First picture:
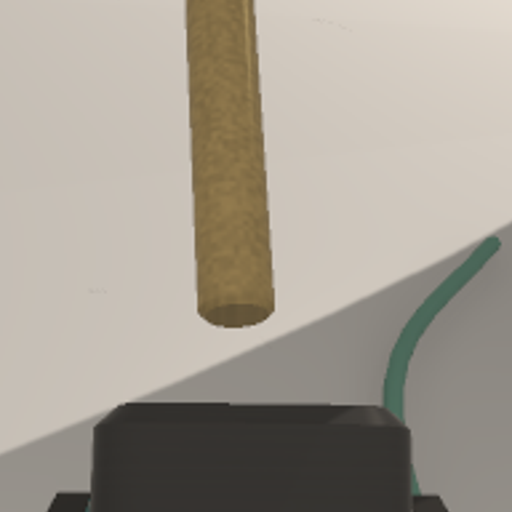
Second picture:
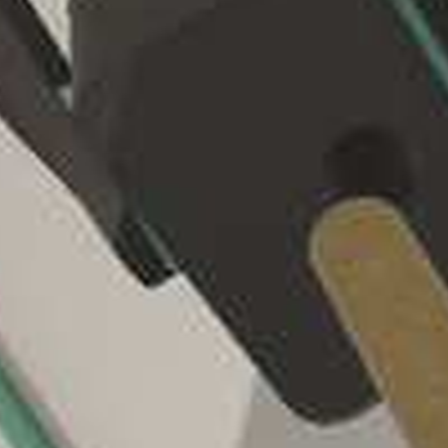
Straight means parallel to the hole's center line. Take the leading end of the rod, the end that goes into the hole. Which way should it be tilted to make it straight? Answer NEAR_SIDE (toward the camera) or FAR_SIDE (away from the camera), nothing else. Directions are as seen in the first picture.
FAR_SIDE
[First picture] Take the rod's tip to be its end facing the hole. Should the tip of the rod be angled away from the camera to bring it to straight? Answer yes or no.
yes
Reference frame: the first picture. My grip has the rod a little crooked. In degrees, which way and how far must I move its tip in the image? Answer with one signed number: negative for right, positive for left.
4°
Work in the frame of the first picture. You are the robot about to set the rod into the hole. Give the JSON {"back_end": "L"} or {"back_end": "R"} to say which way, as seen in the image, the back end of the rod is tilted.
{"back_end": "L"}
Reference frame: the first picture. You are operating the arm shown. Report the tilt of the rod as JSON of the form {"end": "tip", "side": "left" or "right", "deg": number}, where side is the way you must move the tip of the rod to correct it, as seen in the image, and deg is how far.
{"end": "tip", "side": "left", "deg": 4}
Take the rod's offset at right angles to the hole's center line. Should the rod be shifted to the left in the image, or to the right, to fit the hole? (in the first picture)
It should be shifted to the left.
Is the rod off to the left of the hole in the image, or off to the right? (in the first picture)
It's off to the right.
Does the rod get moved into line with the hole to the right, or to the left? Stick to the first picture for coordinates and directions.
left
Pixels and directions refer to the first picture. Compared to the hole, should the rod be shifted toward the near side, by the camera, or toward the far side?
Toward the far side, 2 mm.
